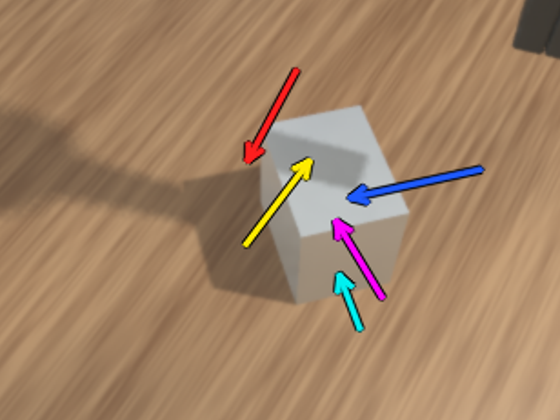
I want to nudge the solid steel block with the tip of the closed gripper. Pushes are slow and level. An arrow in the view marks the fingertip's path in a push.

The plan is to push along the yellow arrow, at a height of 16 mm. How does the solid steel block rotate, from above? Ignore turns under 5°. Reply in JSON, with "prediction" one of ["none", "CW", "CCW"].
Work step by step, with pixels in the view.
The push goes from (245, 244) to (309, 161).
In the view, it goes mostly up.
The center of mass is at (327, 207). Projected to the push's height, it's at (326, 218).
The push's line passes left of the center of mass.
Pushing up, left of the center of mass, turns it clockwise.
Answer: {"prediction": "CW"}
